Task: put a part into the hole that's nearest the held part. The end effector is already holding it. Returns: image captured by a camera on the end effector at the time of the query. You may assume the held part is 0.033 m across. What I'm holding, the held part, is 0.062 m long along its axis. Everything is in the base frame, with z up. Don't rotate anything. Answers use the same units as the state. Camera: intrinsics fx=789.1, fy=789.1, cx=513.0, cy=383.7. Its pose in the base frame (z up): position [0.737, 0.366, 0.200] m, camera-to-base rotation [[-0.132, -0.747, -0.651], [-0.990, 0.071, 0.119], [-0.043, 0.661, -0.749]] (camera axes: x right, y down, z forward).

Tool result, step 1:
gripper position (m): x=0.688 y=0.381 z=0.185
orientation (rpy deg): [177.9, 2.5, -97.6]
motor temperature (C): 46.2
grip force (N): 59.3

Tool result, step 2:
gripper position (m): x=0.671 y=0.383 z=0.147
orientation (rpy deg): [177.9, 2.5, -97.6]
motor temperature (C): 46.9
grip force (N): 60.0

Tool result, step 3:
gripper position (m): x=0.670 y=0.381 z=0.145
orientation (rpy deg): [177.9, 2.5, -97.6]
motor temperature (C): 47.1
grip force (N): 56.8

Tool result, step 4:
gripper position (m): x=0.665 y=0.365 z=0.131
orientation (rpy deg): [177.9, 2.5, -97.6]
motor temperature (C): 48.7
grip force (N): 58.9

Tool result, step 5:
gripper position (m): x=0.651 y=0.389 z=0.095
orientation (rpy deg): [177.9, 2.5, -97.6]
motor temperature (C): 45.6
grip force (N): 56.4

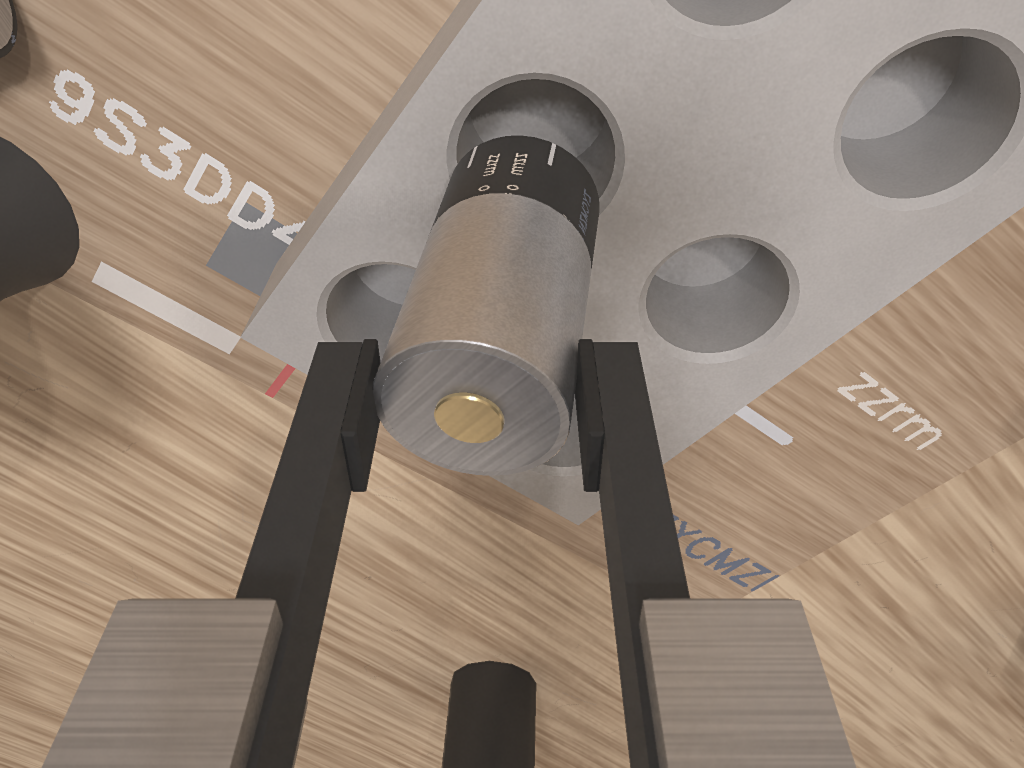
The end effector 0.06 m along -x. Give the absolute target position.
x=0.591 y=0.389 z=0.095
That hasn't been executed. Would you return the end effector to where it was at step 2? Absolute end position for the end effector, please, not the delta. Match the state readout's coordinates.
x=0.671 y=0.383 z=0.147
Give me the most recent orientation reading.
[177.9, 2.5, -97.6]
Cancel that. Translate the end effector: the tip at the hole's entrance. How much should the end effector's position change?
x=0.005 y=-0.003 z=-0.010
